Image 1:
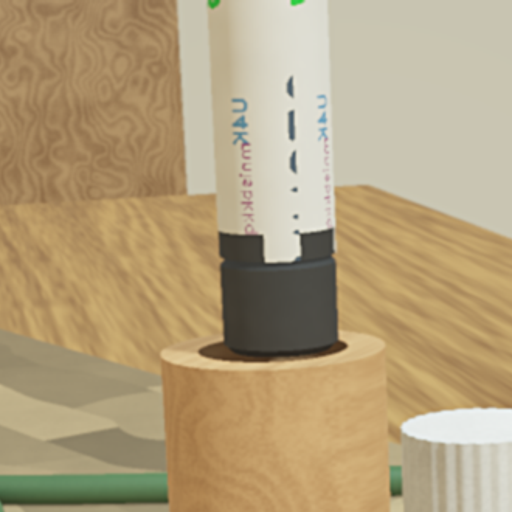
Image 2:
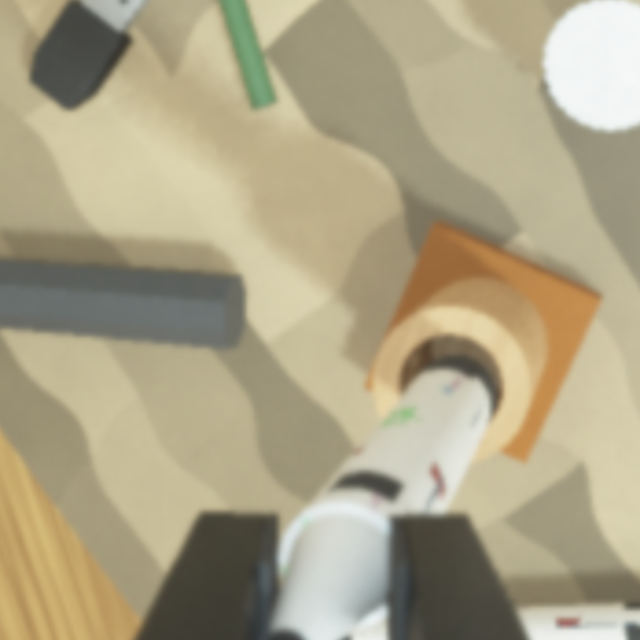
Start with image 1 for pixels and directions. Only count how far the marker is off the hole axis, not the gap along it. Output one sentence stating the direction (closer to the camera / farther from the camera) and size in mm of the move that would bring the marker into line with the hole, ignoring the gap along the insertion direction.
Move it 1.2 mm farther from the camera.
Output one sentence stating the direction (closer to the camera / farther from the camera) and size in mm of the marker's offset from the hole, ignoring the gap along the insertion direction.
The marker is 1.2 mm closer to the camera.
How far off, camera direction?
1.2 mm too close to the camera.
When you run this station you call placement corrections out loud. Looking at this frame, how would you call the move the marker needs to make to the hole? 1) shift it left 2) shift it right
1
